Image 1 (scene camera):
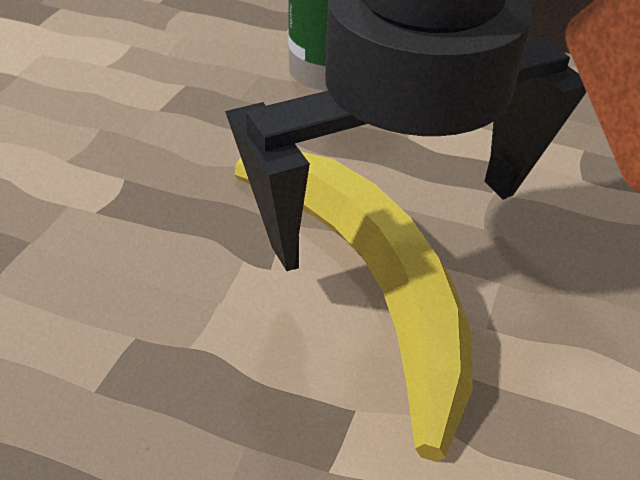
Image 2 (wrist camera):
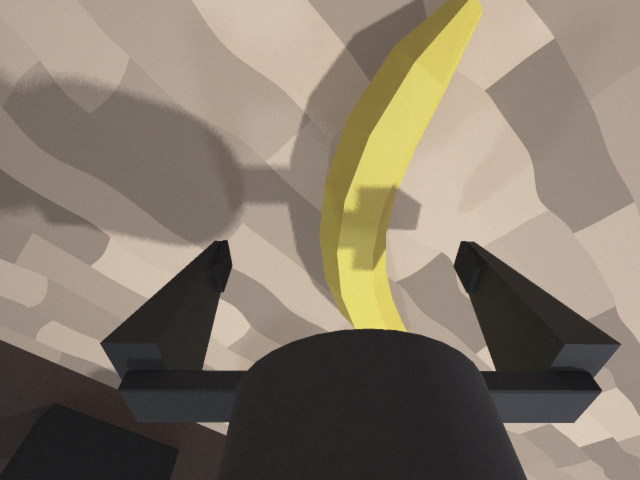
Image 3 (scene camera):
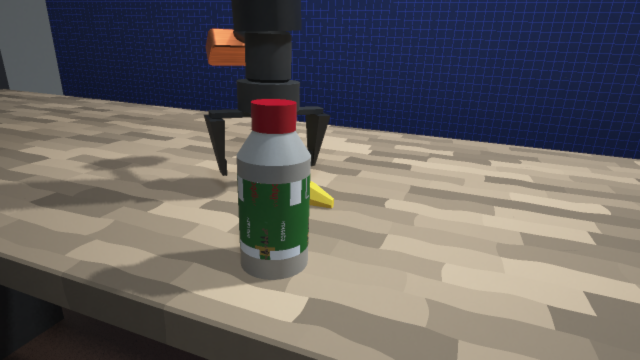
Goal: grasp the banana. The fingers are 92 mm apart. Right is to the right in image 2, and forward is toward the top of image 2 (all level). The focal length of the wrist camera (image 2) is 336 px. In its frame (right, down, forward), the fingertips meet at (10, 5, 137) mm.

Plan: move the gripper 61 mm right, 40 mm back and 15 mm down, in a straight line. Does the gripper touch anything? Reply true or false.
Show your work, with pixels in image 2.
Path of the gripper's tip: (343, 253) to (456, 296)
Height above the table: 20 mm to 4 mm
After 47 mm, a finger hits the banana at (325, 276).
Answer: true

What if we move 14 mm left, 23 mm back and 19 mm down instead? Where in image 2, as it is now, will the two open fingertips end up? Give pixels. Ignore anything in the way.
(218, 266) and (404, 266)

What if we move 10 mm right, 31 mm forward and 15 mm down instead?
(251, 166) and (487, 167)

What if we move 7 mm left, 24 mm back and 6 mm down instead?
(225, 285) and (424, 286)
